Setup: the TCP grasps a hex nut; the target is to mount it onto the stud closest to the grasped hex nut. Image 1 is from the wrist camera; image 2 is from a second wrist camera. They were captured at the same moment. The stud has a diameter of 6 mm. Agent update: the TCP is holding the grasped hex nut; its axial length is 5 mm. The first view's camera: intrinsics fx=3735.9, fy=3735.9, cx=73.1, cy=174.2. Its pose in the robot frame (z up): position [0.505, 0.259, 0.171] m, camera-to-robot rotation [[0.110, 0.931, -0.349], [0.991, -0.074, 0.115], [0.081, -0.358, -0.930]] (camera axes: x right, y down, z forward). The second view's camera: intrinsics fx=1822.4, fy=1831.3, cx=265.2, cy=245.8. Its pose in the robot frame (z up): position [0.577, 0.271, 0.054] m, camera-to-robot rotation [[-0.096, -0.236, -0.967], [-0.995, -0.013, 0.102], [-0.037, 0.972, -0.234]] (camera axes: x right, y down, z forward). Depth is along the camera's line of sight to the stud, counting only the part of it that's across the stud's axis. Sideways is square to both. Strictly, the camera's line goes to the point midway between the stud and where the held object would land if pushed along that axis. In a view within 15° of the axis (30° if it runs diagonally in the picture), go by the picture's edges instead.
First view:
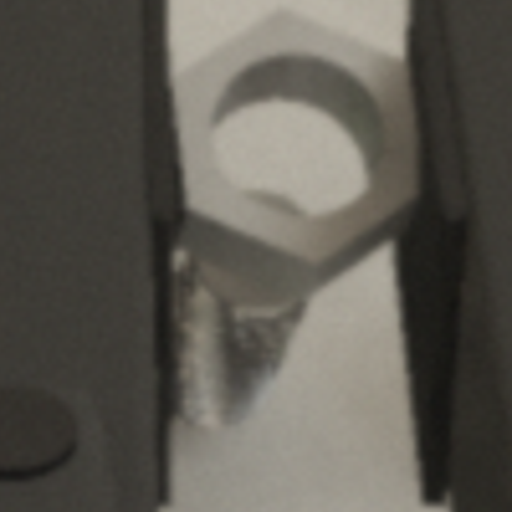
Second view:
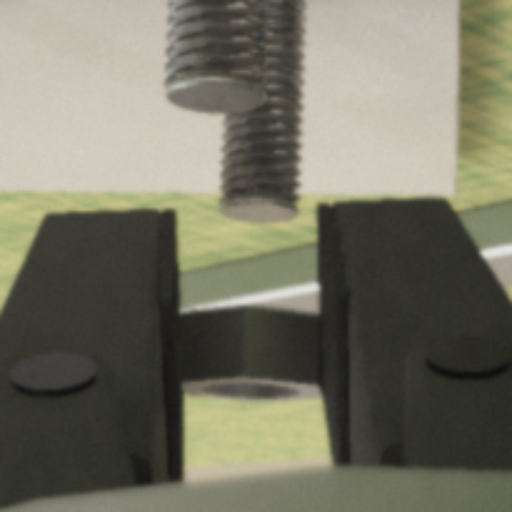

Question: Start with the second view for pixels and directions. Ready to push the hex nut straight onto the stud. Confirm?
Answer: Yes. It's lined up and straight, so slide it straight on.
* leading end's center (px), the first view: [282, 179]
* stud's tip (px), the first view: [257, 250]
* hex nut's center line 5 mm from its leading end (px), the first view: [298, 134]
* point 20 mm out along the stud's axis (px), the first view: [323, 71]
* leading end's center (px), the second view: [253, 318]
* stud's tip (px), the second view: [259, 214]
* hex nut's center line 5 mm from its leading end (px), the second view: [251, 389]
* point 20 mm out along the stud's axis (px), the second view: [248, 499]
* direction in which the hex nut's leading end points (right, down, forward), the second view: [0.03, -0.97, 0.23]
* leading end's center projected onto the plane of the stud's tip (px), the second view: [257, 215]
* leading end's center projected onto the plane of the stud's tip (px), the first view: [259, 240]
